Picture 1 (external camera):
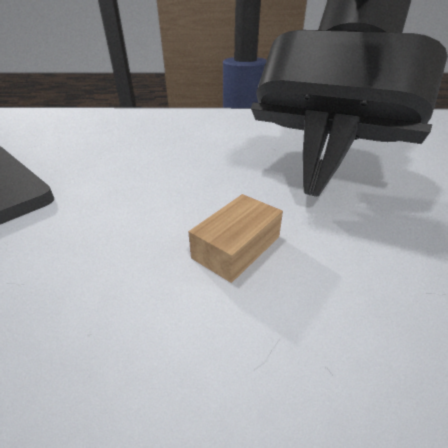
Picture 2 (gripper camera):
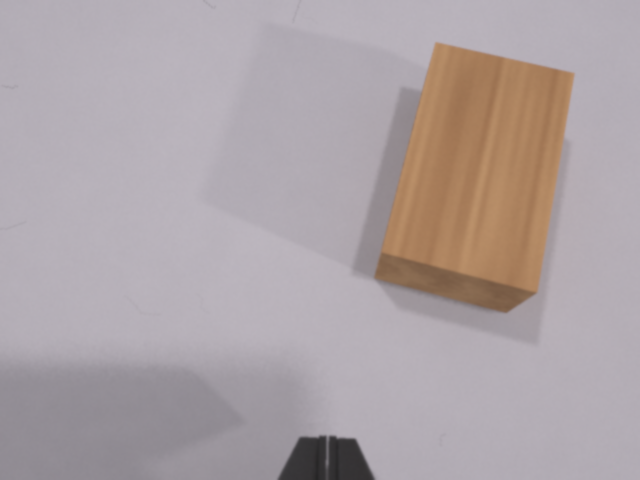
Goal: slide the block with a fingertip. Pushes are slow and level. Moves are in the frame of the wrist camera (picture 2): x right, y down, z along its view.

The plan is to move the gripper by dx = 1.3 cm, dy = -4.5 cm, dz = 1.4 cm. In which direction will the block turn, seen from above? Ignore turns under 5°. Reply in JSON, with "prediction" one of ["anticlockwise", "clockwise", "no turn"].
{"prediction": "clockwise"}
